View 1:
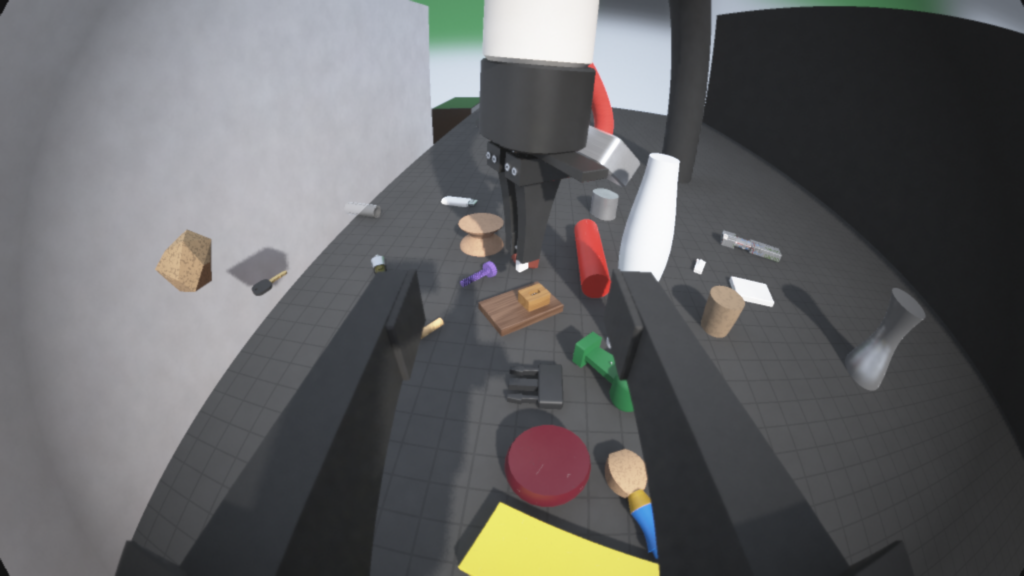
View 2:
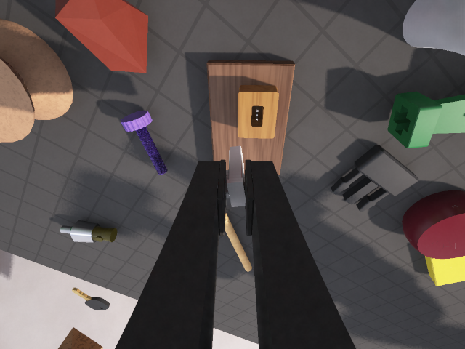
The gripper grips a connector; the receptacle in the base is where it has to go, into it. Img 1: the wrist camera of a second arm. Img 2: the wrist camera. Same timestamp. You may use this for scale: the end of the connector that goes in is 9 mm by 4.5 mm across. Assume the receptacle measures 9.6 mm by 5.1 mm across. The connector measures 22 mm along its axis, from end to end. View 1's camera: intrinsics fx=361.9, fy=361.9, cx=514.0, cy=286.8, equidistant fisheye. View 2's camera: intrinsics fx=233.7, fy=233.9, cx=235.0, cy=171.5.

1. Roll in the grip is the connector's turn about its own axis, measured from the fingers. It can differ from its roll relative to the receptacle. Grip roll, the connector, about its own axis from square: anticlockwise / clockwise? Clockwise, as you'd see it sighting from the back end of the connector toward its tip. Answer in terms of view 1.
Anticlockwise
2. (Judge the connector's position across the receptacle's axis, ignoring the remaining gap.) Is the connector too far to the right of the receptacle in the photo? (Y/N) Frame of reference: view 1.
N
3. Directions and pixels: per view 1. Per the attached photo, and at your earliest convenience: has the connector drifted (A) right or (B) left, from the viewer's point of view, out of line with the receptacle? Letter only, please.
B
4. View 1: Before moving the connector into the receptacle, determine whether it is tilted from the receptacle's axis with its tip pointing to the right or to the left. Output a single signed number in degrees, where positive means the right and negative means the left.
0
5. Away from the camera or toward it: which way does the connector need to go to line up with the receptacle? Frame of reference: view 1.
toward
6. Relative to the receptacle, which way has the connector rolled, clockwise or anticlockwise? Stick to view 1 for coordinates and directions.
Anticlockwise
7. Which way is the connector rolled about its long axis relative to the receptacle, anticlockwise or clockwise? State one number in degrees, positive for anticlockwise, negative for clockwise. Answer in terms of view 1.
8
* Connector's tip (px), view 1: (521, 268)
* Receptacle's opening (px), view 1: (534, 292)
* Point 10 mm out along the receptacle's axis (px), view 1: (535, 282)
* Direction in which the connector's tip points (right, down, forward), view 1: [-0.02, 0.76, 0.65]
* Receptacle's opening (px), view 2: (257, 116)
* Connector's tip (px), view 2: (236, 155)
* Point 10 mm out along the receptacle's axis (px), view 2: (257, 126)
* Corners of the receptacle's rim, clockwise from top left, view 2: (251, 105), (263, 106), (262, 126), (251, 126)
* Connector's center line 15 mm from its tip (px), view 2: (236, 180)
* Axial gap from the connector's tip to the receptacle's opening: 20.7 mm
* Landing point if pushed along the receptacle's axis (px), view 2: (239, 132)
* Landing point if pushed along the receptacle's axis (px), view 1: (521, 290)
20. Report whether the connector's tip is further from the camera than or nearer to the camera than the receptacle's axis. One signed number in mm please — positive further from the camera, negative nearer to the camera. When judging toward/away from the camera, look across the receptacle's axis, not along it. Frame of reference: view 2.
7.7
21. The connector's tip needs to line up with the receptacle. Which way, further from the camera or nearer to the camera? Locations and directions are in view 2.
Nearer
